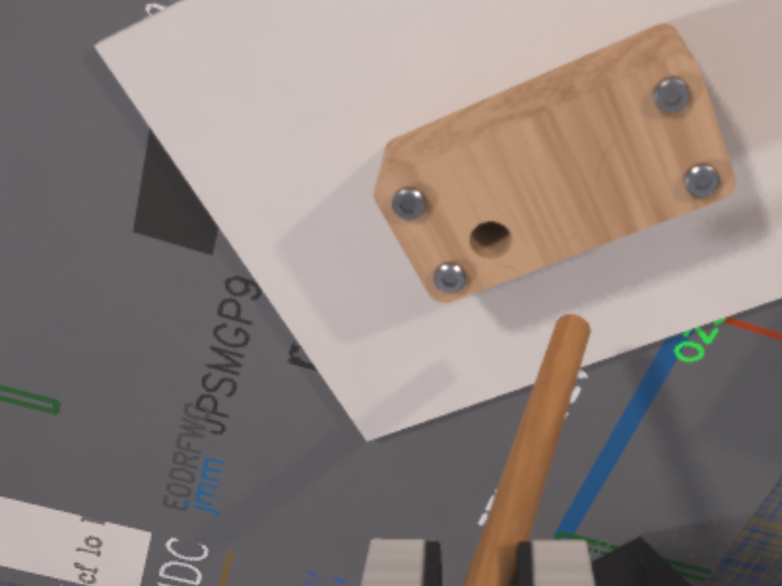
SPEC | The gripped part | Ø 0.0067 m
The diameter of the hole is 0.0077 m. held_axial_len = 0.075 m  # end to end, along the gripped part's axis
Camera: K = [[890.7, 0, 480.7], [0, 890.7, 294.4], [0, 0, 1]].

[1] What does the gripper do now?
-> Swing the gripped part's rear end 16° right and 3° towards the camera, pivoting on its leading end. Move the gripped part 14.0 mm left and 18.1 mm towards the camera. Then push it straight in.
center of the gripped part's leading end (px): (573, 327)
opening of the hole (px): (490, 240)
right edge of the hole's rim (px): (512, 238)
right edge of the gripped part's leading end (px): (591, 329)
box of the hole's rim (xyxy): [469, 221, 512, 258]
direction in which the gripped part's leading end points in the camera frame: [0.28, -0.58, 0.77]
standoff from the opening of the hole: 3.3 mm
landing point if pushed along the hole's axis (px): (572, 317)
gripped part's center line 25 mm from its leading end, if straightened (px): (584, 414)
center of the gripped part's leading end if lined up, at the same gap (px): (490, 249)
